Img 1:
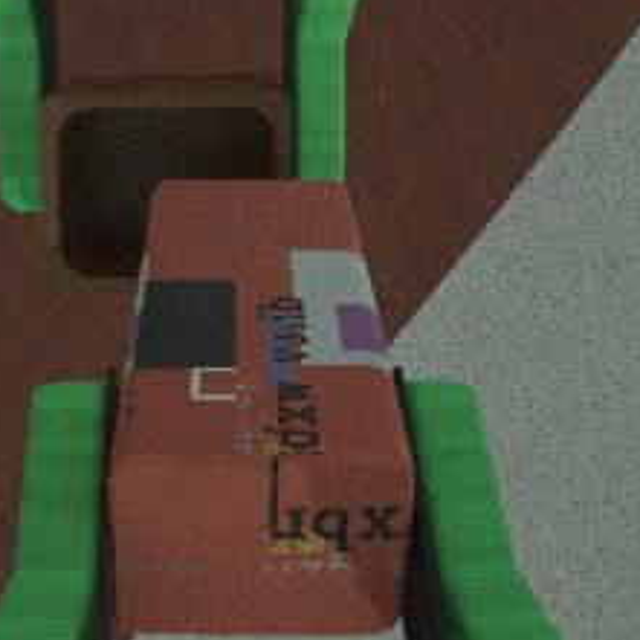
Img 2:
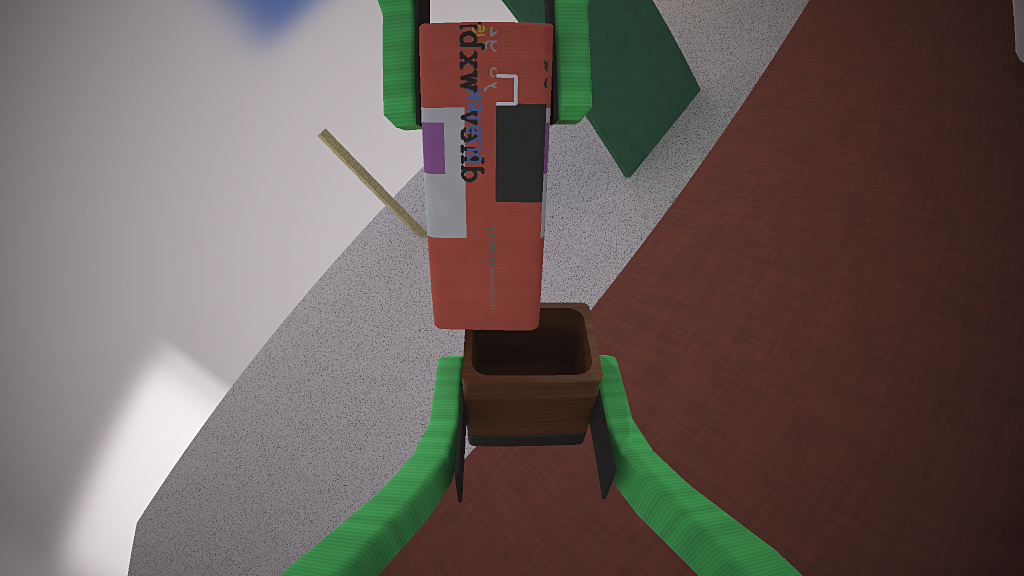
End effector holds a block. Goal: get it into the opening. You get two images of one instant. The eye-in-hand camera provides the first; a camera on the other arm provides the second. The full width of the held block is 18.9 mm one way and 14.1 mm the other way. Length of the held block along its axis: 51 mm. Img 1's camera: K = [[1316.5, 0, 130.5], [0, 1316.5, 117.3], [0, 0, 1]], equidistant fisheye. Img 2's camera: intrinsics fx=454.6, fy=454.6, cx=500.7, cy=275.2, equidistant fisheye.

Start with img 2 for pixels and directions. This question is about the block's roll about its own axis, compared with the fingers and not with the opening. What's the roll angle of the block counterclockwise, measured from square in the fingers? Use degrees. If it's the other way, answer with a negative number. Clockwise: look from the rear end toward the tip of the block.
1
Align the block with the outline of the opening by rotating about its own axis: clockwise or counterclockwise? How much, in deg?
Counterclockwise, 1 degree
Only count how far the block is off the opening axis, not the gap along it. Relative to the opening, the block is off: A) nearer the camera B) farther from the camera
B
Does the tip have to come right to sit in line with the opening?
Yes
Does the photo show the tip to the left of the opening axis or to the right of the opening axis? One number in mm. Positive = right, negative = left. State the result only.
-8.4
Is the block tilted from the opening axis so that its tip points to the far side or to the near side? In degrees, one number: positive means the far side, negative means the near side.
-11
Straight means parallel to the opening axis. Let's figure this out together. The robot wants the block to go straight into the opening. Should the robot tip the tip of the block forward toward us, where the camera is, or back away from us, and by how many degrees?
Back away from us, 11 degrees.
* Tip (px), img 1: [250, 246]
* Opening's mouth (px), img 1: [166, 193]
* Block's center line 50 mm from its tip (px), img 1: [259, 548]
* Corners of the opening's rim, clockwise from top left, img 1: [55, 109], [275, 106], [276, 276], [60, 277]
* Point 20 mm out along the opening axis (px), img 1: [156, 232]
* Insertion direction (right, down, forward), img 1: [0.07, -0.11, 0.99]
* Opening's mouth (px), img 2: [530, 339]
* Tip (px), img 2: [487, 309]
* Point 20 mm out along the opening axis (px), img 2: [537, 254]
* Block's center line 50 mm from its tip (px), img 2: [487, 28]
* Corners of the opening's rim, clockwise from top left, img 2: [474, 307], [582, 307], [594, 374], [470, 375]
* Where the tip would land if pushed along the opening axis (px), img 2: [487, 321]
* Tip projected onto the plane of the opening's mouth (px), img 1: [249, 239]
